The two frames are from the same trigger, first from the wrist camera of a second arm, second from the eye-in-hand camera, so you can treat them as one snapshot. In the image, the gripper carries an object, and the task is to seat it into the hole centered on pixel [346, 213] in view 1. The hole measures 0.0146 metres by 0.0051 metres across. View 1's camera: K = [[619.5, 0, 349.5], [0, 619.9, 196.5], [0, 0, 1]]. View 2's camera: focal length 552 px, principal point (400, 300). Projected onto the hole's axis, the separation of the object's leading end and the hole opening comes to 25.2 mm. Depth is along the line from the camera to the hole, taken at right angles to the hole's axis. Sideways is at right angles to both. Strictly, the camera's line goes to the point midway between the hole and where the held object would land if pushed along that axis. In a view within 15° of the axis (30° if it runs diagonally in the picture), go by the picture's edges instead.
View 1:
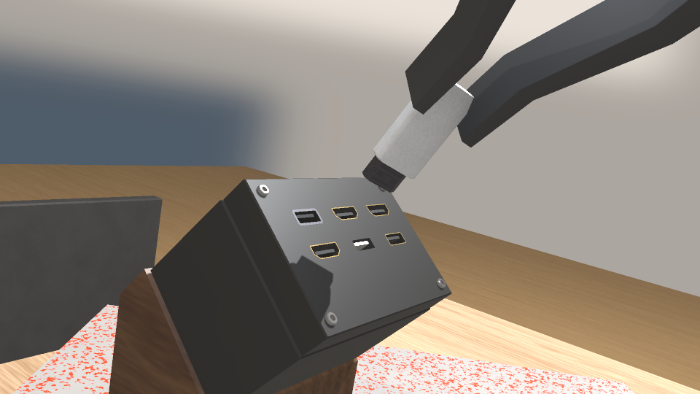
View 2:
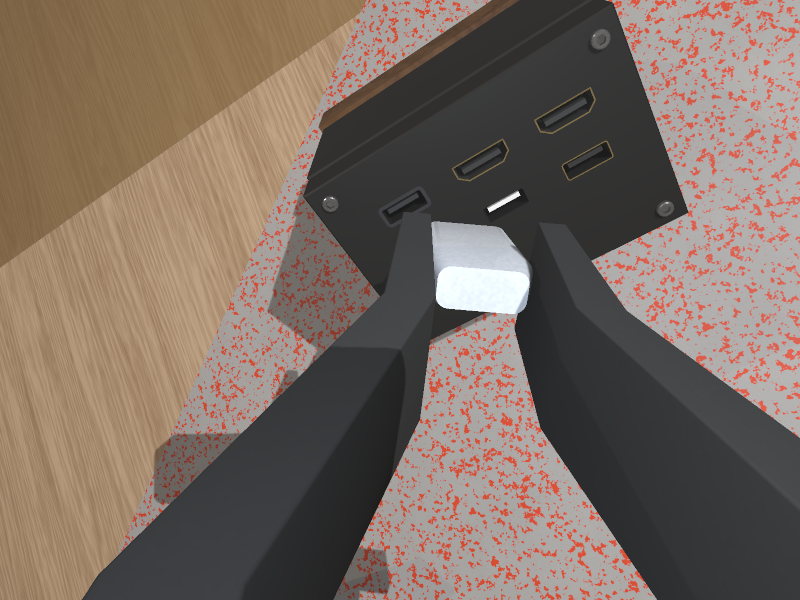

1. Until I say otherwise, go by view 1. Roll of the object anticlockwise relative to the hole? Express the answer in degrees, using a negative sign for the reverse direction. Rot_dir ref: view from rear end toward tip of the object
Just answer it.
-36
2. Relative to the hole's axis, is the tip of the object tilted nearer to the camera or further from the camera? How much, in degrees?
11° nearer
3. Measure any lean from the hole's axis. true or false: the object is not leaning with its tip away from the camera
true
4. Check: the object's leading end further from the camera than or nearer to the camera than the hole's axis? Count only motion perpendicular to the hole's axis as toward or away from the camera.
nearer
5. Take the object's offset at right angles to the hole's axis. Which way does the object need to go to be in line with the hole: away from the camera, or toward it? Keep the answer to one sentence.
It needs to go away from the camera.
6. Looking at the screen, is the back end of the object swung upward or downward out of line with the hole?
upward
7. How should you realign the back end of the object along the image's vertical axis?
Tilt it down
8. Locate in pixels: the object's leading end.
(378, 184)
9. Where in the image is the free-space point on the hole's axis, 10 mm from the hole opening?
(362, 199)
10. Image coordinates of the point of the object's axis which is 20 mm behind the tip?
(411, 141)
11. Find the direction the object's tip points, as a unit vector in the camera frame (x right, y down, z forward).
[-0.58, 0.75, 0.31]
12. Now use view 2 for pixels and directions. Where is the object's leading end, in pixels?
(460, 234)
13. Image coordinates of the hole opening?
(481, 162)
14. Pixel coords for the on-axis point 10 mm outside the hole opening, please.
(487, 176)
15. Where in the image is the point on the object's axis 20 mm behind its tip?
(468, 254)
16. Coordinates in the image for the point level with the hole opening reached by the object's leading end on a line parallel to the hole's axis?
(450, 193)
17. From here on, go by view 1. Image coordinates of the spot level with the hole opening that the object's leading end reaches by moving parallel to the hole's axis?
(333, 221)
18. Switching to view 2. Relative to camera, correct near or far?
Near
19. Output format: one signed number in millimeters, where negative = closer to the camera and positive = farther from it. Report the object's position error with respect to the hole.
5.5
